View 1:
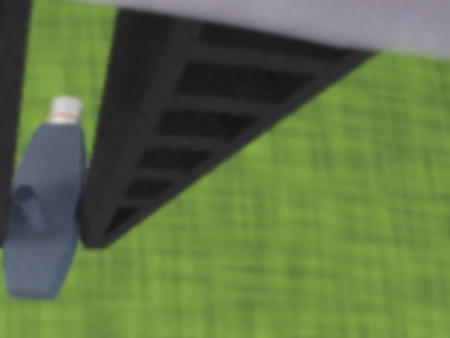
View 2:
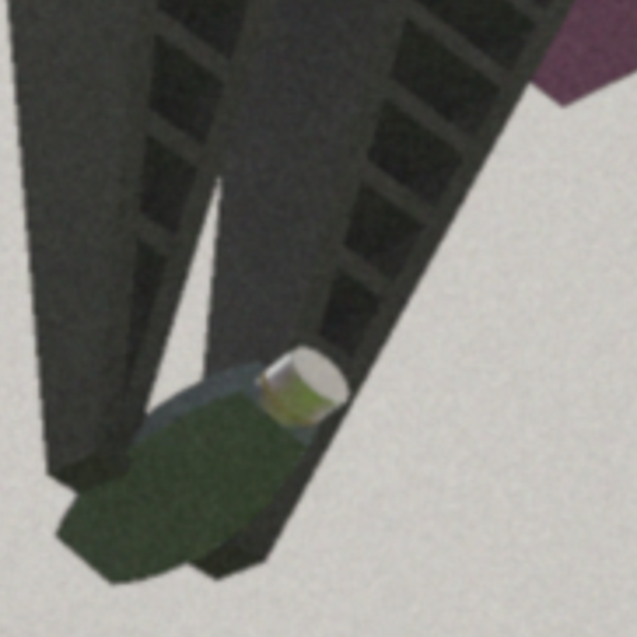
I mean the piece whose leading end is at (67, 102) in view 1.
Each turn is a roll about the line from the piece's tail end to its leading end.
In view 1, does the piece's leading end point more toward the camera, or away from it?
Away

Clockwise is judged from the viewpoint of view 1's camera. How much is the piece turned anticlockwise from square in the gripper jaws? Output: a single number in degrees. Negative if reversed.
18

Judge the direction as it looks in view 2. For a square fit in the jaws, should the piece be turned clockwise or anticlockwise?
Anticlockwise
